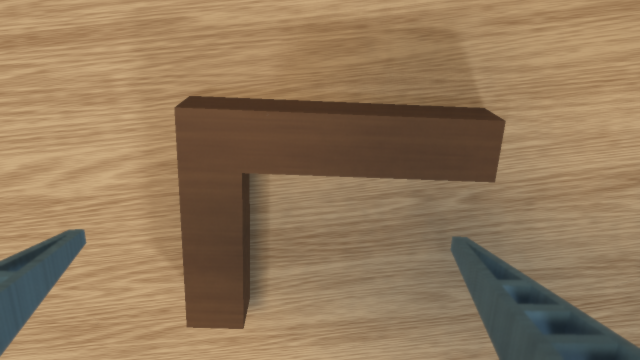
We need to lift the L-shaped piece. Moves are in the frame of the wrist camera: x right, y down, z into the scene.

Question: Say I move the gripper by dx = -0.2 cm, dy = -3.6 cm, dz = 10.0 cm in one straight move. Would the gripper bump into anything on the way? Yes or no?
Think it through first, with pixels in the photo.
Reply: Path of the gripper's tip: (269, 239) to (288, 137)
Height above the table: 12.5 cm to 1.9 cm
After 9.7 cm, a finger hits the L-shaped piece at (395, 141).
Answer: Yes

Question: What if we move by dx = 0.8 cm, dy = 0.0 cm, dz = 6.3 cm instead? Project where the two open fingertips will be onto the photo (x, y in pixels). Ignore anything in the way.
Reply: (181, 218) and (428, 222)

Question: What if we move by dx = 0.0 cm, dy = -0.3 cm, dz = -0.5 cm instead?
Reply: (76, 226) and (456, 233)

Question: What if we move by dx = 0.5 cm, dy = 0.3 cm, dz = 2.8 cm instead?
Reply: (143, 234) and (444, 239)
